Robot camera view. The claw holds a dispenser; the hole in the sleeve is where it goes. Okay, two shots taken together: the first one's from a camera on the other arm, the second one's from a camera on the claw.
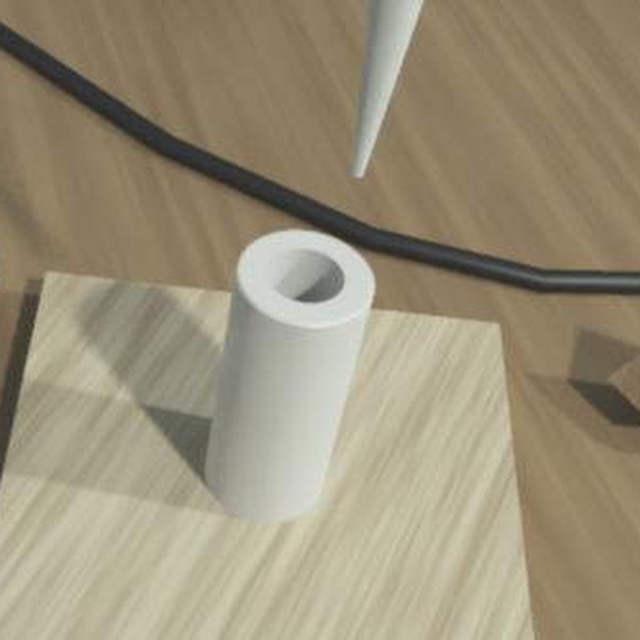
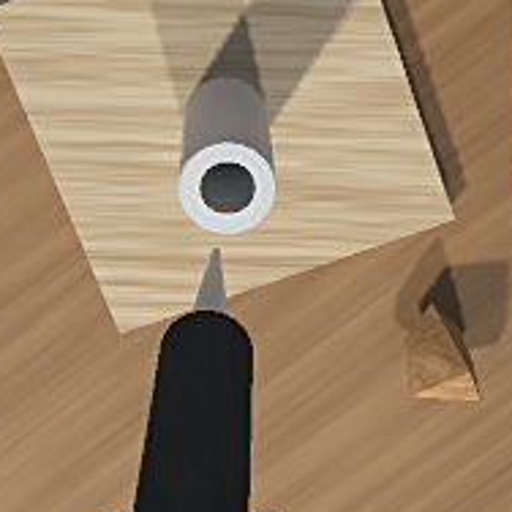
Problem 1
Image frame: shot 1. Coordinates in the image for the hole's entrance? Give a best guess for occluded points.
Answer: [305, 275]
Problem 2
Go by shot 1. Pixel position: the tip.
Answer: [356, 172]
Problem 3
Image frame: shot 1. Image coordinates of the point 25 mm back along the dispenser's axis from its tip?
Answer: [393, 5]
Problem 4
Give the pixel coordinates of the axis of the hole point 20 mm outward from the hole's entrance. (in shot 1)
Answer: [328, 164]
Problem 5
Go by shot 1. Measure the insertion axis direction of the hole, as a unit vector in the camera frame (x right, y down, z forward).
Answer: [-0.07, 0.65, 0.76]
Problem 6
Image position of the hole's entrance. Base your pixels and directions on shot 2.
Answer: [227, 188]
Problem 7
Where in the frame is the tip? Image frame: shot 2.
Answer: [215, 251]
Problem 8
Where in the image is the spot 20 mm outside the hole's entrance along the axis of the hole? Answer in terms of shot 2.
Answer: [228, 225]
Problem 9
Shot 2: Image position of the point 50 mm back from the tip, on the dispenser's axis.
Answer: [203, 381]
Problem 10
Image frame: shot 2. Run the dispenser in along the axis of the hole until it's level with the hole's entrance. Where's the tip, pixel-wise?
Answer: [215, 208]
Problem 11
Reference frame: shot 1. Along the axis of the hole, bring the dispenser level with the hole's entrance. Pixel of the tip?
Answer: [328, 296]
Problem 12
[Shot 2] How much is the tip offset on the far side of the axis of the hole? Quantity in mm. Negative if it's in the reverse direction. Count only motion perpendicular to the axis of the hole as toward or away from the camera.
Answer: 4.4
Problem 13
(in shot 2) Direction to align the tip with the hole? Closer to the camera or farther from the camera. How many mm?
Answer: Closer, 4.4 mm
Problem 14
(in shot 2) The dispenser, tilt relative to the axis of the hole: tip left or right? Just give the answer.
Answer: Right
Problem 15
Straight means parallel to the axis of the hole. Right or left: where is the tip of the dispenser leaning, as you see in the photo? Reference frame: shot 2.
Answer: right
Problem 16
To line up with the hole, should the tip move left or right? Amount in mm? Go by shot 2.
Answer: Right, 2.5 mm
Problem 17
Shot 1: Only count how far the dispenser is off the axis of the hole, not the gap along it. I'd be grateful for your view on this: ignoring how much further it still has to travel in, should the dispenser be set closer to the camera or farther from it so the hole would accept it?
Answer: farther
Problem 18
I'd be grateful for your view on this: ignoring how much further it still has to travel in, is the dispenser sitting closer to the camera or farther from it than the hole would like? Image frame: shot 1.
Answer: closer
